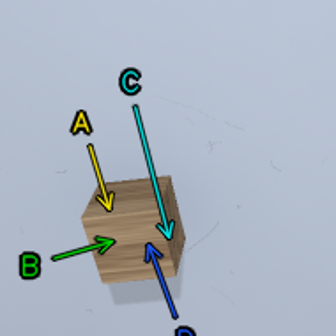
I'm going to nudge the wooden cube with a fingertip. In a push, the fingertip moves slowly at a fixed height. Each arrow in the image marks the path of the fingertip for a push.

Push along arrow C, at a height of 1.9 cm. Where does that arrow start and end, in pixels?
From (135, 106) to (168, 237)

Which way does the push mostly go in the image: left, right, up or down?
down

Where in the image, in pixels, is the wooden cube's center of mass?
(136, 229)

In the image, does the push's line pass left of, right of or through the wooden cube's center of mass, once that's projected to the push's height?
Right of it

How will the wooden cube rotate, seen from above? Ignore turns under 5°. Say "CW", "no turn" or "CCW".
CW
